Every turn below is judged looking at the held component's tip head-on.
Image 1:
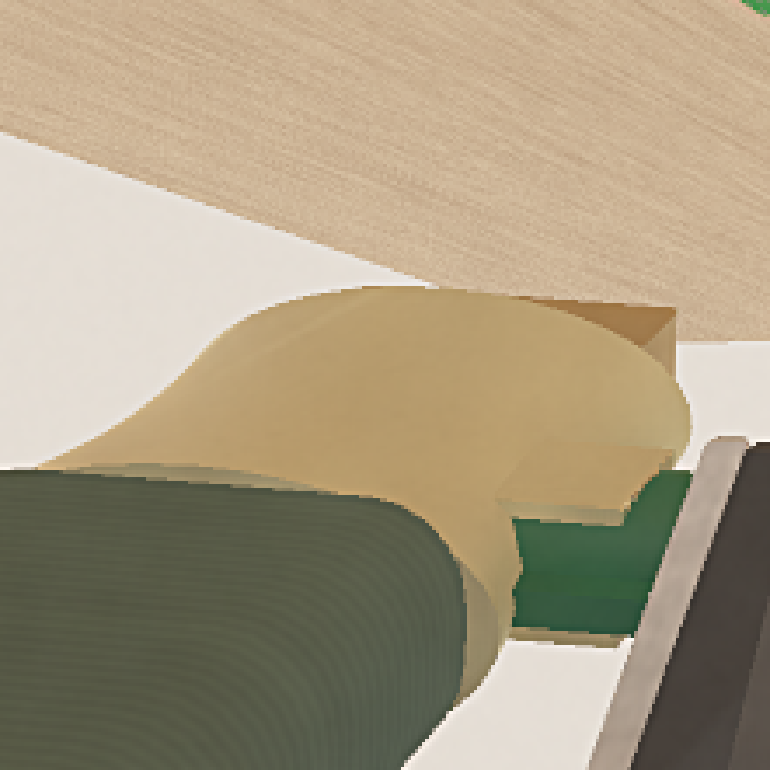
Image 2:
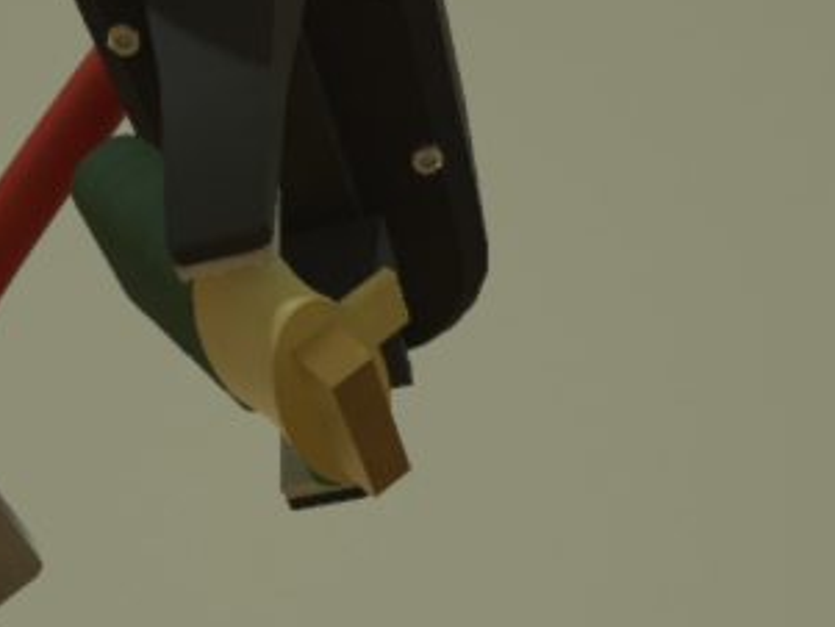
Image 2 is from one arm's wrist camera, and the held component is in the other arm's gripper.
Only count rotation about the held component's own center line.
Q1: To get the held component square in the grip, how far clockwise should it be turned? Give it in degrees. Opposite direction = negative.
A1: 2.2

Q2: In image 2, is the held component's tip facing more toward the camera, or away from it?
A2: Toward
